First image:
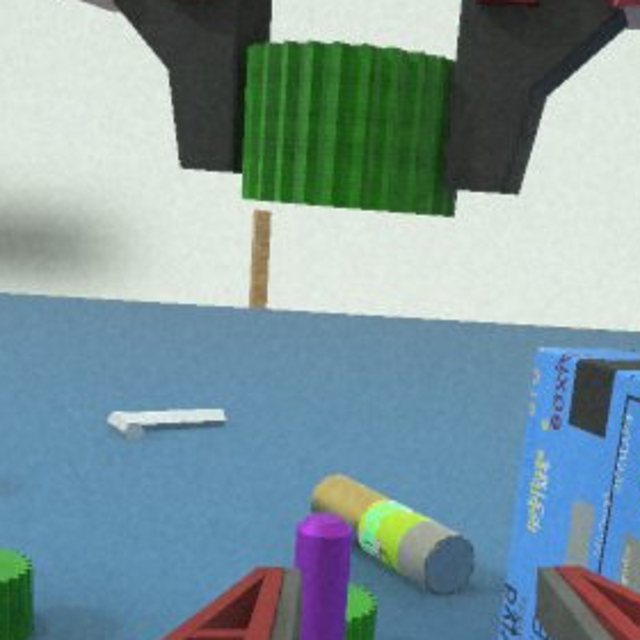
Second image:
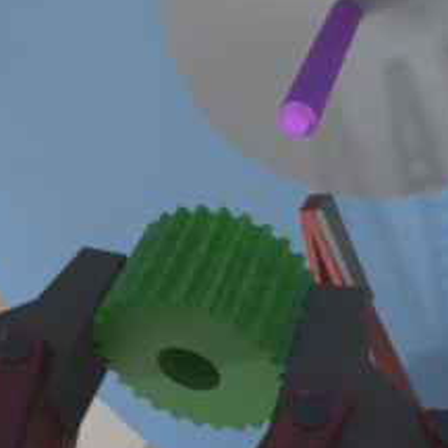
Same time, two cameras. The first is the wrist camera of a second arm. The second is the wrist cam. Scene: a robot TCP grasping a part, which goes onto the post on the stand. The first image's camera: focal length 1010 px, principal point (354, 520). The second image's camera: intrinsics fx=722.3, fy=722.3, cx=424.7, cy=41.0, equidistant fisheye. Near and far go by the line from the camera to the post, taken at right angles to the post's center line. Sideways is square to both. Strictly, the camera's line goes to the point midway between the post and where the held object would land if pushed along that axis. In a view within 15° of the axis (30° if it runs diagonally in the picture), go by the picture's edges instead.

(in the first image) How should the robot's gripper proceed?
It's lined up and straight, so push it straight on.
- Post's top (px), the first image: (325, 517)
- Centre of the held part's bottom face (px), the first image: (348, 208)
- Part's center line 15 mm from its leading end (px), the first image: (358, 79)
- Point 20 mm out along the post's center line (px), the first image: (336, 374)
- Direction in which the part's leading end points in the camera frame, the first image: [-0.08, 0.95, 0.30]
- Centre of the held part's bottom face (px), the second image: (227, 278)
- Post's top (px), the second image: (295, 124)
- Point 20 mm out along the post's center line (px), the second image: (266, 189)
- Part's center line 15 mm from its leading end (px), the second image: (193, 357)
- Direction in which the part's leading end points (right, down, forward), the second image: [0.09, -0.43, 0.90]
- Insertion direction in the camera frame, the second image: [0.09, -0.44, 0.90]
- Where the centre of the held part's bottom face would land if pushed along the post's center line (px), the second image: (295, 124)
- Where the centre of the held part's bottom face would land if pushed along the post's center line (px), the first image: (325, 517)

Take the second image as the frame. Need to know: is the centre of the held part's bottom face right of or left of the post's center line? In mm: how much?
0.0 mm
